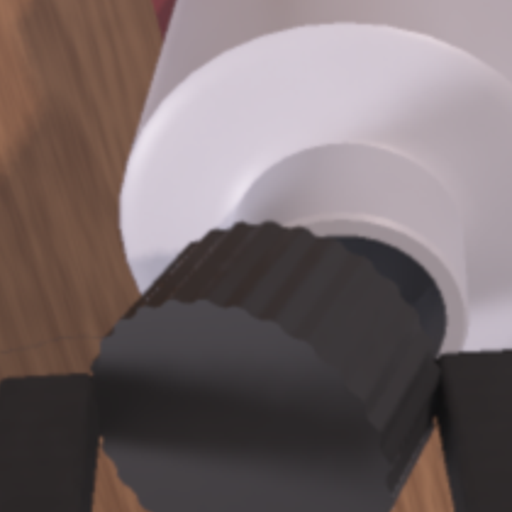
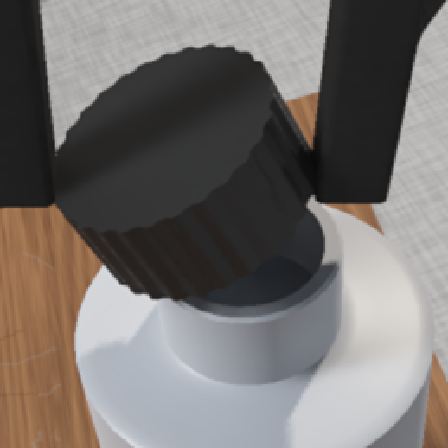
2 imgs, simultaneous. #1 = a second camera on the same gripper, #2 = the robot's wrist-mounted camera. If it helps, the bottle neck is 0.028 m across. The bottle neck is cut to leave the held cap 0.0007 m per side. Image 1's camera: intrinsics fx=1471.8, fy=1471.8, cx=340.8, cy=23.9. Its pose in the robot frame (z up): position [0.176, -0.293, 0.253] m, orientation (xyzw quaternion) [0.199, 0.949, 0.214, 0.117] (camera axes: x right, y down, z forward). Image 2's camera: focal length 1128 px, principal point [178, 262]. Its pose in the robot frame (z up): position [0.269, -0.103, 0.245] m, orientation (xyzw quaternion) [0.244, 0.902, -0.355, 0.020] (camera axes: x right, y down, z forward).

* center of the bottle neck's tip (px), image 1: [344, 320]
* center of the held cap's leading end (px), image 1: [295, 355]
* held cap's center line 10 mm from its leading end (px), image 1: [254, 412]
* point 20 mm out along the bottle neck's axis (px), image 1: [338, 445]
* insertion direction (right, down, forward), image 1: [0.03, -0.44, 0.90]
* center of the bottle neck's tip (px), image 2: [245, 244]
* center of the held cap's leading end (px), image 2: [206, 204]
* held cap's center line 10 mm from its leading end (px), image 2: [174, 157]
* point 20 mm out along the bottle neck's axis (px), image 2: [236, 142]
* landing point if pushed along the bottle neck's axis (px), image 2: [210, 241]
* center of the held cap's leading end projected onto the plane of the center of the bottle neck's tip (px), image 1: [299, 311]
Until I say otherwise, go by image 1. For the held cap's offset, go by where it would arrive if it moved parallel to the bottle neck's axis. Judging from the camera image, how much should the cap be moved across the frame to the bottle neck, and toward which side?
5.0 mm toward the right
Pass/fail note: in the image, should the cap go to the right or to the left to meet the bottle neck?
To the right
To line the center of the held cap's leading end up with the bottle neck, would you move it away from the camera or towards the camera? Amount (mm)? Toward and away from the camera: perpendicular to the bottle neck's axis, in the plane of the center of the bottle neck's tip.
away, 0.9 mm
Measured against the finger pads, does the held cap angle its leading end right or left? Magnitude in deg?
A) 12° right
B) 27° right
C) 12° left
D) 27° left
B
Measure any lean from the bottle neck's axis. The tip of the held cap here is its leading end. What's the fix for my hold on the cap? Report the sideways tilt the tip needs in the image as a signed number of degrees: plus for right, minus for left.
-21°
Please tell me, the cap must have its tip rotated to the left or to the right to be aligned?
To the left.
